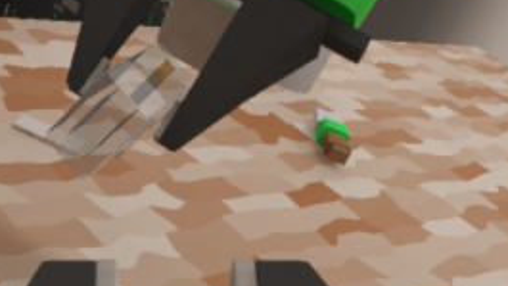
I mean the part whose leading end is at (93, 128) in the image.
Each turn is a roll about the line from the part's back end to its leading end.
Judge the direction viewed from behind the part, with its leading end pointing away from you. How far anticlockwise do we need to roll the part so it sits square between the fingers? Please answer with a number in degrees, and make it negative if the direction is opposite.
-20
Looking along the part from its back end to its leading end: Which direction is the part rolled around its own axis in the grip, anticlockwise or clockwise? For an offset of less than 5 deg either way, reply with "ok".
Anticlockwise
